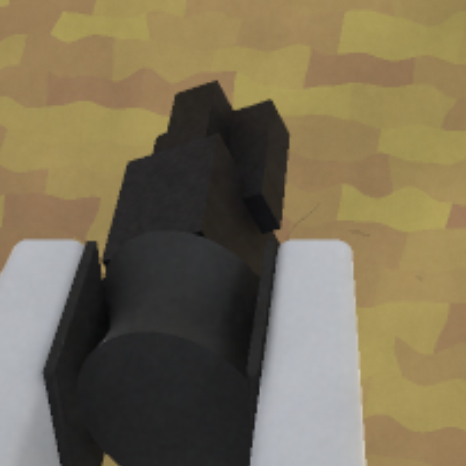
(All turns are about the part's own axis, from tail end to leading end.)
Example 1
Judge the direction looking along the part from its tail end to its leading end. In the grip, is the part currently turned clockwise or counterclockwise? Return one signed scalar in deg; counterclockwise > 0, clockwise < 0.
+20
